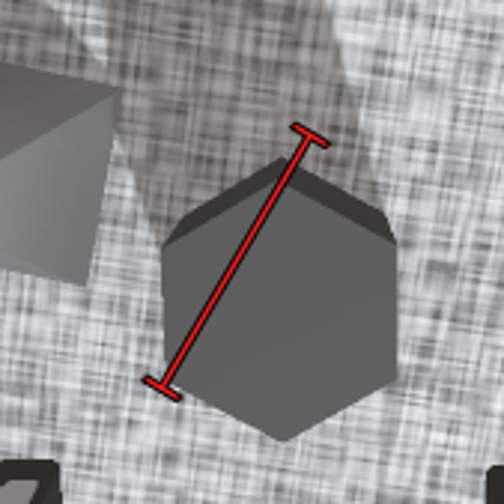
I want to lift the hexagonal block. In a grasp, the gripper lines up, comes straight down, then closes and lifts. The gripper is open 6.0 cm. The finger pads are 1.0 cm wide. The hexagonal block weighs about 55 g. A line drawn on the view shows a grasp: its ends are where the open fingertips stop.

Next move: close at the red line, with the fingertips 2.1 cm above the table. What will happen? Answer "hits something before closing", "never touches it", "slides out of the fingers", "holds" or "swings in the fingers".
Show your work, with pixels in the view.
Open fingertips: (161, 388) and (310, 135)
Way in: clear.
The fingers overlap it by 1.5 cm from their tips.
Width at the pads: 4.3 cm
Once gripped, the pads press on it head-on.
Weight: about 55 g
Center of mass: (282, 292), 1.2 cm horizontally from the middle of where it's gripped
The pads can hold that.
Answer: holds
